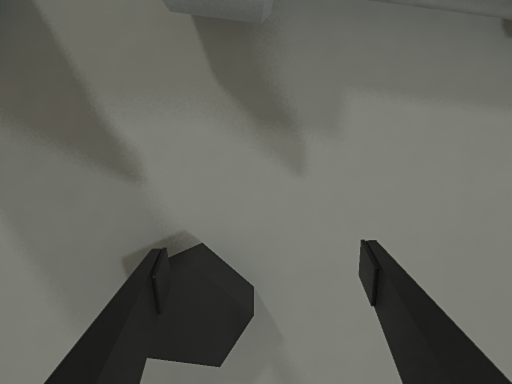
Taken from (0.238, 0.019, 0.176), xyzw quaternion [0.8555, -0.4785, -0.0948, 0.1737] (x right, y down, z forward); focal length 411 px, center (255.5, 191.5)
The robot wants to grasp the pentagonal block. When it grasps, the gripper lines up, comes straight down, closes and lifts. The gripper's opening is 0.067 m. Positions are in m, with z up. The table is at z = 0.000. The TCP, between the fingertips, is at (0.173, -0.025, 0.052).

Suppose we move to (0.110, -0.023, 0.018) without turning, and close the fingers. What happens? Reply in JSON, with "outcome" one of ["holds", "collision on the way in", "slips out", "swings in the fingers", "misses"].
{"outcome": "holds"}
